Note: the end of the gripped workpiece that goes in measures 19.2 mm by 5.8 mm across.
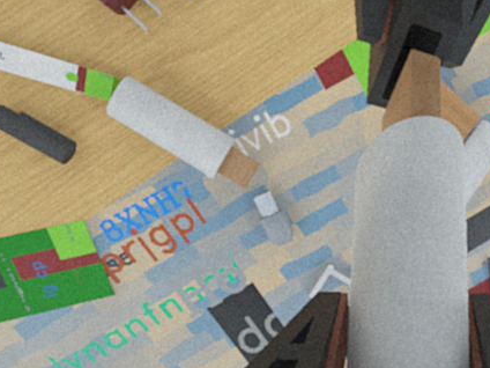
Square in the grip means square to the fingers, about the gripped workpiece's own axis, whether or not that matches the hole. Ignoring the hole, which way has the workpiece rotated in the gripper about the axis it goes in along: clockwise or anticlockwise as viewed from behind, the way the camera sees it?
clockwise
